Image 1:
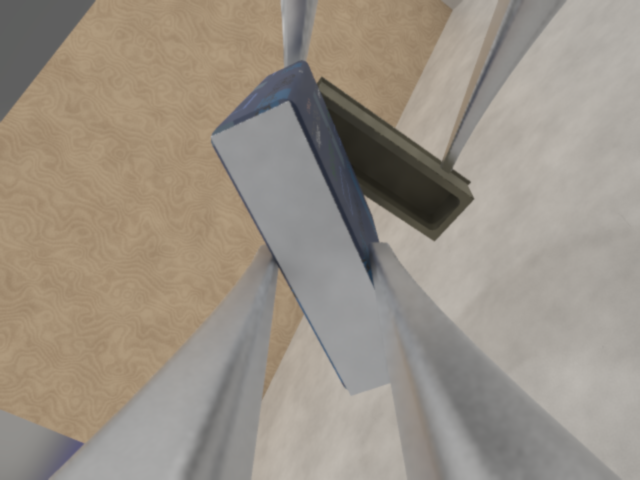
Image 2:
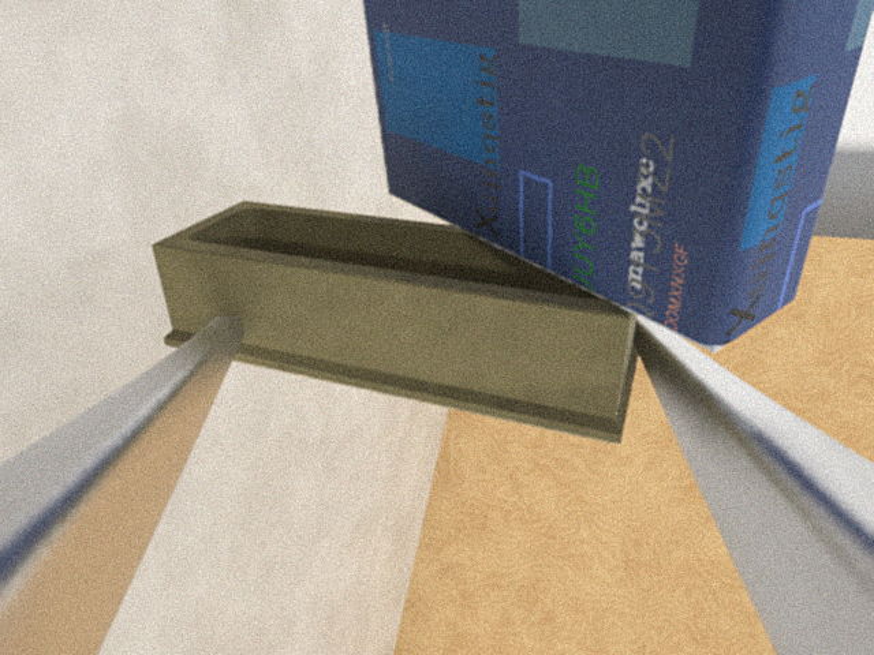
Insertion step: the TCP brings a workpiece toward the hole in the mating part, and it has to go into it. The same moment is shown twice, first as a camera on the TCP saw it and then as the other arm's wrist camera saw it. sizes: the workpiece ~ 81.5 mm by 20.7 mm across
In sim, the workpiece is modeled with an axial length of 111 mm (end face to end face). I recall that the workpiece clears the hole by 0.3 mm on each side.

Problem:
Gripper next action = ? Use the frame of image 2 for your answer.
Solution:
Swing the workpiece's back end 4 degrees right and 5 degrees away from the camera, pivoting on its leading end. Turn it 33 degrees counterclockwise, as seen from its back end. Move the workpiece 29 mm left and 1 mm away from the camera. Then guide it straight in.
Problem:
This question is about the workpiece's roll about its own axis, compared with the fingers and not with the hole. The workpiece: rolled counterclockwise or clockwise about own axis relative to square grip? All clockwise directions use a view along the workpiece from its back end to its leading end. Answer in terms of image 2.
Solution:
counterclockwise
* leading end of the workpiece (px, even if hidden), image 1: [321, 153]
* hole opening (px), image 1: [380, 171]
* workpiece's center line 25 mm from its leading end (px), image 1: [322, 169]
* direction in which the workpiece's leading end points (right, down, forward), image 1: [0.00, -0.43, 0.90]
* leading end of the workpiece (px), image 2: [550, 236]
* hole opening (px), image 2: [394, 245]
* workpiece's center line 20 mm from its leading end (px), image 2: [552, 127]
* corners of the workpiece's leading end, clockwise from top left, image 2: [389, 194], [456, 170], [795, 301], [717, 354]
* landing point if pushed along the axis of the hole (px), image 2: [549, 249]
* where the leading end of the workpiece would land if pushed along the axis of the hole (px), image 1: [322, 151]
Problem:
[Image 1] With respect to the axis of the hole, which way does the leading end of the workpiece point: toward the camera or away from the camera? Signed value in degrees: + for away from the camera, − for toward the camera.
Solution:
4
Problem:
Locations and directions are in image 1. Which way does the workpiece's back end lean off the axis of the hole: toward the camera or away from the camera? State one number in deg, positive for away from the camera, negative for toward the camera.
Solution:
-4
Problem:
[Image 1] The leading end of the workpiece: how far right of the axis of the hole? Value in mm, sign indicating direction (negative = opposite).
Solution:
-28
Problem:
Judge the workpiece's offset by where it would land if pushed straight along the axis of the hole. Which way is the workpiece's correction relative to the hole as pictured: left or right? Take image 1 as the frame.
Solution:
Right
